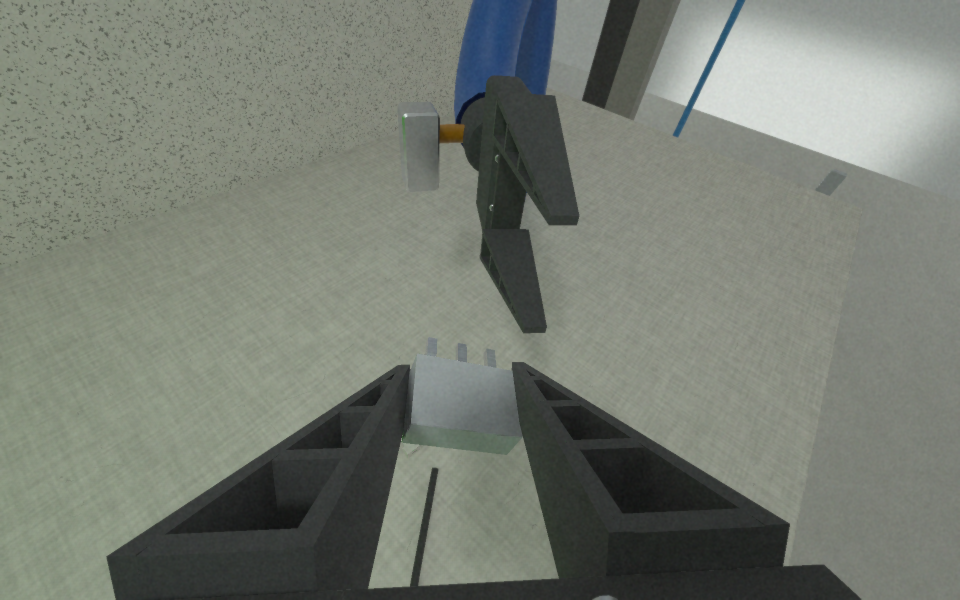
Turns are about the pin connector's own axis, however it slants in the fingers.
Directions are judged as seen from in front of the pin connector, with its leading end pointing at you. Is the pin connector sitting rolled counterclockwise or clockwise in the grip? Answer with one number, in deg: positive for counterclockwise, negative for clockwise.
19
